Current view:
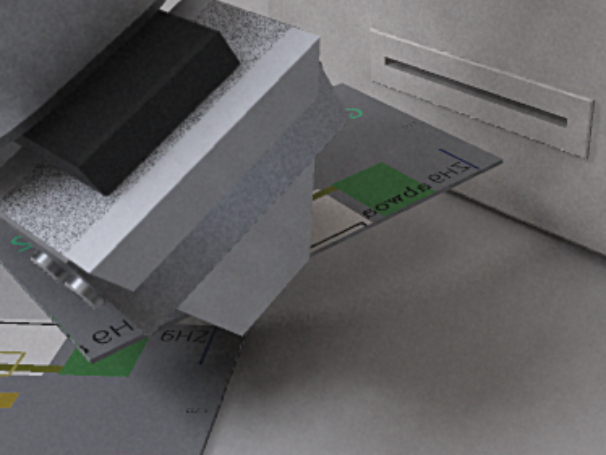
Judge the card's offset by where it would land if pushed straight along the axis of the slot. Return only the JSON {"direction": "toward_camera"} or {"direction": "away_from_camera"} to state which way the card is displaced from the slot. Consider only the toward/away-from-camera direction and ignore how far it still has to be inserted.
{"direction": "away_from_camera"}

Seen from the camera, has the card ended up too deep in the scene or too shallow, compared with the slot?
Too deep

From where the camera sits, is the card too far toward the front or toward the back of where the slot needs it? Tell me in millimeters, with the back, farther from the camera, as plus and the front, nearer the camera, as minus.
+0.8 mm

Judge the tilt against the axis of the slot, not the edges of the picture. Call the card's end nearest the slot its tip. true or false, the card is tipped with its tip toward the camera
true

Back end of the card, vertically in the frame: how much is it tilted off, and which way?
2°, down

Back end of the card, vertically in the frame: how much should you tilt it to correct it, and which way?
2°, up

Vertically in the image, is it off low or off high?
Low

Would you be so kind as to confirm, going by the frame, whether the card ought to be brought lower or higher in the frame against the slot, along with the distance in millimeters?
Higher, 2.0 mm
